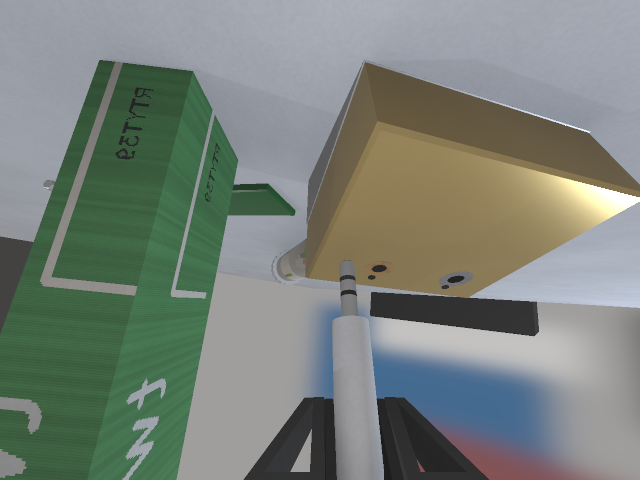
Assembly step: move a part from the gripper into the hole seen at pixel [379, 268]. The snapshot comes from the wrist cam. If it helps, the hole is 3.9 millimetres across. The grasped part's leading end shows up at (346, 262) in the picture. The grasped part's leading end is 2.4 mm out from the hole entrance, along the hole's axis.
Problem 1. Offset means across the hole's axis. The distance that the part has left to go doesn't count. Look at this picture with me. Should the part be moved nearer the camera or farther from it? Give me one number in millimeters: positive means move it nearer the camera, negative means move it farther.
-8.6 mm
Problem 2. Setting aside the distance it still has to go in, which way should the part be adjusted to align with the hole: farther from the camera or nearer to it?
Farther
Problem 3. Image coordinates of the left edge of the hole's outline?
(371, 269)
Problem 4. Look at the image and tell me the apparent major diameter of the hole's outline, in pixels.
15
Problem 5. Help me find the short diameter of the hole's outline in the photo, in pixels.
7
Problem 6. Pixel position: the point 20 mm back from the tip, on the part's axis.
(352, 353)
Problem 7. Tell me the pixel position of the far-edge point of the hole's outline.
(379, 272)
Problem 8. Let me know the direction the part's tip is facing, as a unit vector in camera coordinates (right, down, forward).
[0.00, -0.82, 0.58]
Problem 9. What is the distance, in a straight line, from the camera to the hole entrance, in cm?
7.1 cm
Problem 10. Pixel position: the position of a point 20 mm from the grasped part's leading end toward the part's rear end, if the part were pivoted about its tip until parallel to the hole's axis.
(351, 353)
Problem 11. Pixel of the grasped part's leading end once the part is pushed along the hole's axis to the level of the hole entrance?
(346, 253)
